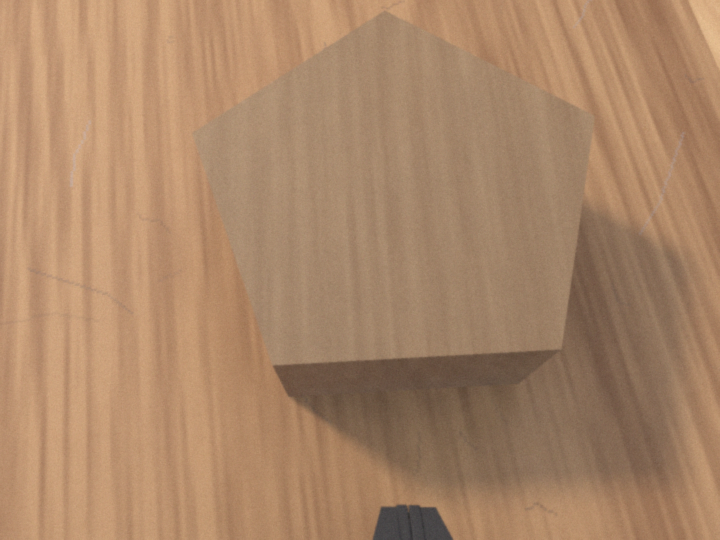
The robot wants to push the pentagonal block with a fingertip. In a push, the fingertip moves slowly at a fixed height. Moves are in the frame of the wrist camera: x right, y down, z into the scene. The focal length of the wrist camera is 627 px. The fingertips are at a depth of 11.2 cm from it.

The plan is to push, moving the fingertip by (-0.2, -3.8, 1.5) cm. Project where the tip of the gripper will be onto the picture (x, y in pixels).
(393, 311)

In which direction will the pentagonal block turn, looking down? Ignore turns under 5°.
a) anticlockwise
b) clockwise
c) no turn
c
